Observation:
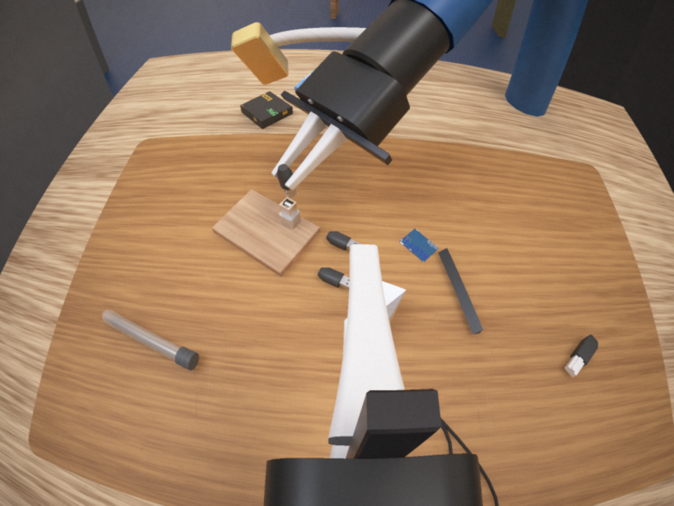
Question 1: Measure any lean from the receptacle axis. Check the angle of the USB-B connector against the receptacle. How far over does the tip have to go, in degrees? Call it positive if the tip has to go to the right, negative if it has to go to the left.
-5°
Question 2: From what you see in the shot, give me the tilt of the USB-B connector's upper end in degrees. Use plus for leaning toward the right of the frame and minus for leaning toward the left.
-5°
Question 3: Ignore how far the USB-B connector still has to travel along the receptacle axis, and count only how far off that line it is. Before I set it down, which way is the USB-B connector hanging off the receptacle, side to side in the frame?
Right
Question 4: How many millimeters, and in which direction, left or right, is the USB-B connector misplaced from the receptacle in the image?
3.7 mm, right
